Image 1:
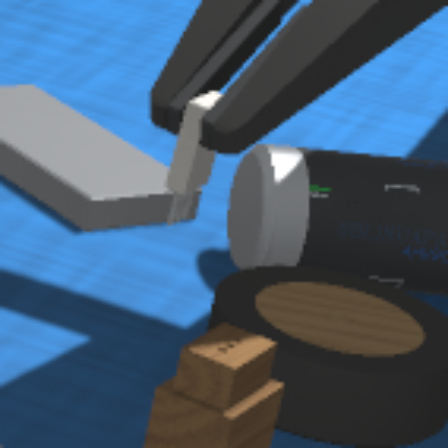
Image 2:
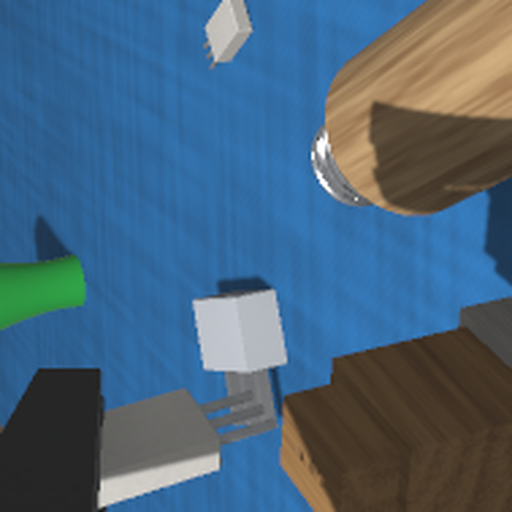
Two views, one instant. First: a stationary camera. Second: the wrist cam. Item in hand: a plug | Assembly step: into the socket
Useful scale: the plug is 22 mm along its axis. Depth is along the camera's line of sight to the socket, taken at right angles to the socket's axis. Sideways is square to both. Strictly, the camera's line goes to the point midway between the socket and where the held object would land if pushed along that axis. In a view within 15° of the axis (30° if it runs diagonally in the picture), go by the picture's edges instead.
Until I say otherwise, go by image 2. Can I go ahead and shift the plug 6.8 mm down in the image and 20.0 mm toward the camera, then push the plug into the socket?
No. That move goes the wrong way. Tilt the plug's rear end 3 degrees up in the image and 2 degrees toward the camera, pivoting on its tip. Shift the plug 6.8 mm down in the image and 20.0 mm away from the camera. Then push it straight in.
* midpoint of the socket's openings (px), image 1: [229, 345]
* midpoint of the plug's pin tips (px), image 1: [176, 220]
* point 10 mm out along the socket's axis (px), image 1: [242, 288]
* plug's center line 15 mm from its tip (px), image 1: [199, 137]
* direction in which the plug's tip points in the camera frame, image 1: [-0.18, 0.91, 0.38]
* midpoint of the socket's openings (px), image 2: [310, 467]
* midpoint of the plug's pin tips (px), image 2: [262, 409]
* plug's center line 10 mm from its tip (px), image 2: [169, 437]
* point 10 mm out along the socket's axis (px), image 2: [229, 488]
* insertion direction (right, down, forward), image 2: [0.90, -0.08, 0.44]
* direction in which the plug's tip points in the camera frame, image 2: [0.90, -0.14, 0.42]
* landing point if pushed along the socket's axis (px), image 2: [369, 382]
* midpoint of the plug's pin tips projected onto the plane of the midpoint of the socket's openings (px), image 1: [162, 288]
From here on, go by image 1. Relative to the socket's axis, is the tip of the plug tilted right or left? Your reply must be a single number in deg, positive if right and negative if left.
-3
